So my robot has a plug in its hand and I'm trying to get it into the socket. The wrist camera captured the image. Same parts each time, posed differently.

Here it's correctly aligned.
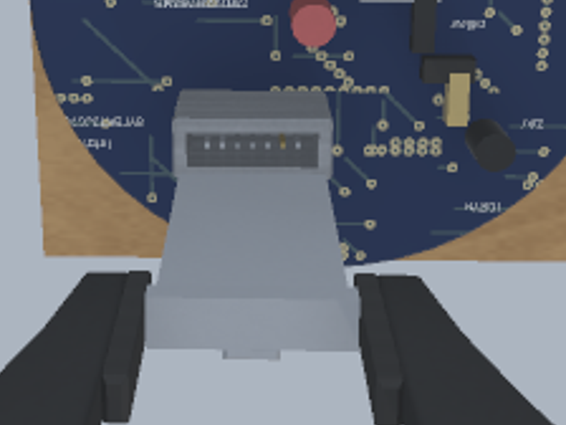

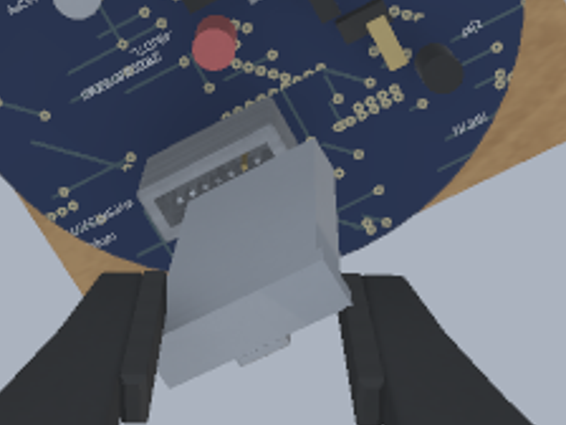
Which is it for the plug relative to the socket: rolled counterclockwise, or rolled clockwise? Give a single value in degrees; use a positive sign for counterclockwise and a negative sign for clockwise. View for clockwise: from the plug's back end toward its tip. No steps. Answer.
2
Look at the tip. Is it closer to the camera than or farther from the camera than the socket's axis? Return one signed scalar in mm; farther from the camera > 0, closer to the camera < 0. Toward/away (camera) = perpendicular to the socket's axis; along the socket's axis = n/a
-6.5
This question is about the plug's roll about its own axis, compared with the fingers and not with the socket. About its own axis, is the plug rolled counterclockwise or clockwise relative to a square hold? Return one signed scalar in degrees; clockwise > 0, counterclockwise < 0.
-31

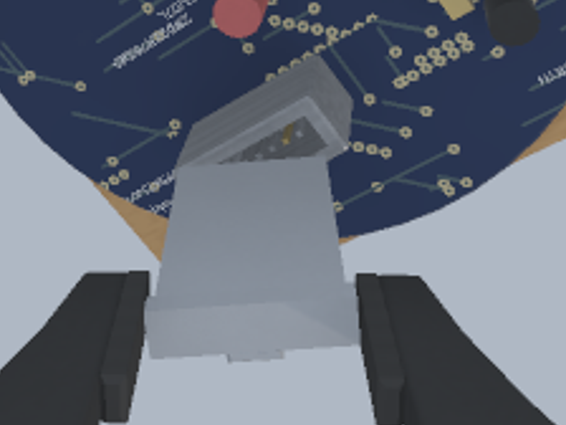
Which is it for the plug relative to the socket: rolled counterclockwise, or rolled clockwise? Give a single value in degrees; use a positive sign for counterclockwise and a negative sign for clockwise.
-30
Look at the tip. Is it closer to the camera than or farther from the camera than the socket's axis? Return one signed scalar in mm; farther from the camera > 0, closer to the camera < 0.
0.0
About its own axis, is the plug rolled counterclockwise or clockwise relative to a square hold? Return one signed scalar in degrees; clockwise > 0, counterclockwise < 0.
-6

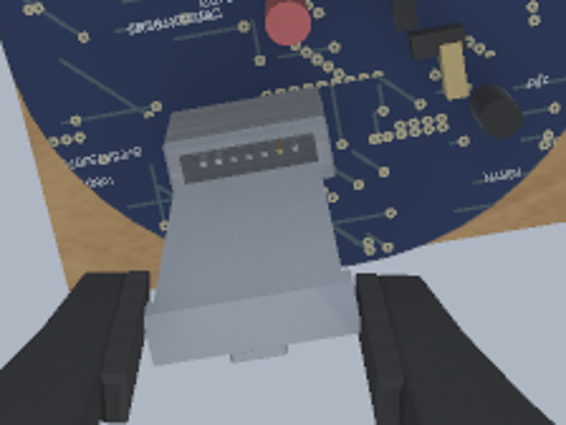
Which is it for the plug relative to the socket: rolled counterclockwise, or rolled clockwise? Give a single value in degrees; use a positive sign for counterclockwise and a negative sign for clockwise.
0
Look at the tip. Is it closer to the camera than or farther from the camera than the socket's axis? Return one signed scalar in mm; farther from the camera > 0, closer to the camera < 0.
0.0
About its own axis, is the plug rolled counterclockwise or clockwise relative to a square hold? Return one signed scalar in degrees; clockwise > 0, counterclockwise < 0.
-11

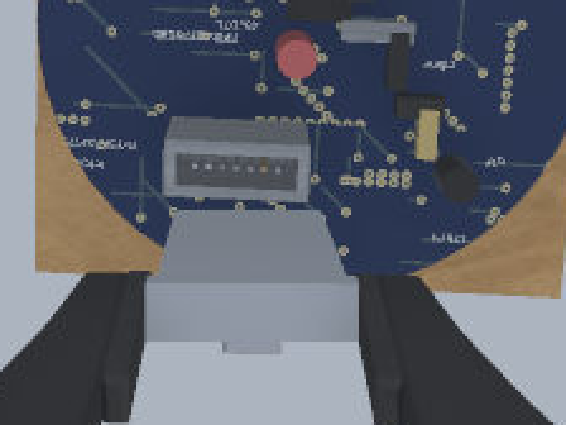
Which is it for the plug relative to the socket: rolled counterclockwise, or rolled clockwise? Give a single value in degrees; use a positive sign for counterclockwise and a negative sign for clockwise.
2
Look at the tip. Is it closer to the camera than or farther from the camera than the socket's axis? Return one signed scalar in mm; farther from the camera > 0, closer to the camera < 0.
-0.8
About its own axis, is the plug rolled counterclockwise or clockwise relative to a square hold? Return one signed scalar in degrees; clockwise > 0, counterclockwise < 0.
0

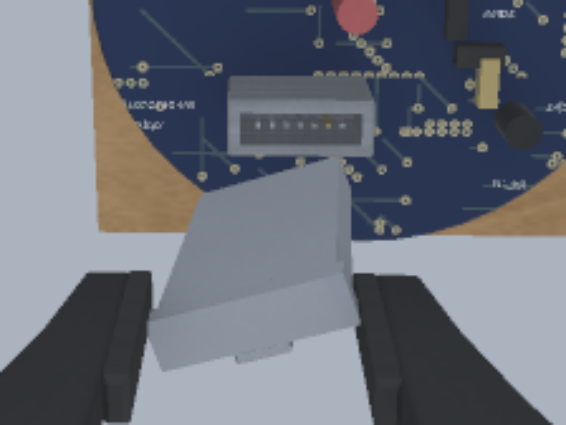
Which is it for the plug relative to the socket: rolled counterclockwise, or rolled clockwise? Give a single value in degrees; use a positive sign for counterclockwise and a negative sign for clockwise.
20
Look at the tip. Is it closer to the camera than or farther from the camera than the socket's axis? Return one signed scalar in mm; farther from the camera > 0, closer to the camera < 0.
-1.2
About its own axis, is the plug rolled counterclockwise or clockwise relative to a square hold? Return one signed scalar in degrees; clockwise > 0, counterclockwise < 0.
-20

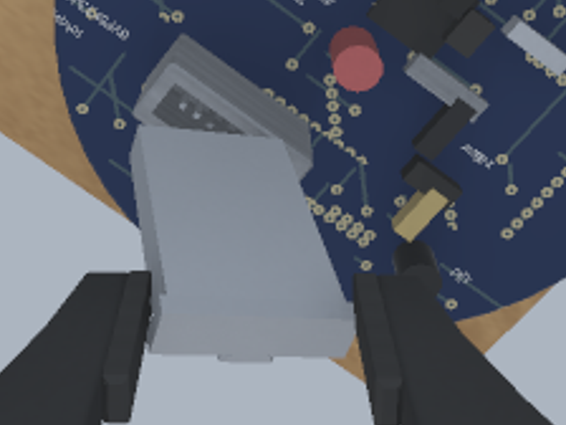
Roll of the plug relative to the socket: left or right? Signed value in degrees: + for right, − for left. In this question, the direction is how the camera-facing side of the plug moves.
-22
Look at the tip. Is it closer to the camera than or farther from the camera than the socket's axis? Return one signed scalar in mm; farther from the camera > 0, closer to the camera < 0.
-0.4
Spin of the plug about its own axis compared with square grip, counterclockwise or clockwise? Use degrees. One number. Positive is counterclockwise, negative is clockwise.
-16

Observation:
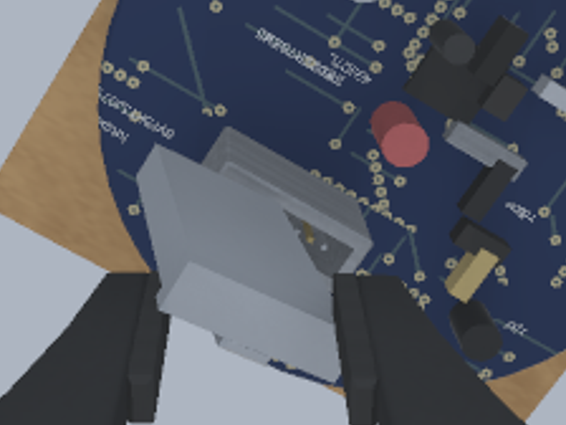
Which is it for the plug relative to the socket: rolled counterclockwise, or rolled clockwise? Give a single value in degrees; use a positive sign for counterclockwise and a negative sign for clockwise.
0
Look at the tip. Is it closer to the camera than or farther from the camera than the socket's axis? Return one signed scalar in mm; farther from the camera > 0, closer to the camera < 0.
-7.0
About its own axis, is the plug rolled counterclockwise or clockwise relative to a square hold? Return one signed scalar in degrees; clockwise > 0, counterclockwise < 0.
32
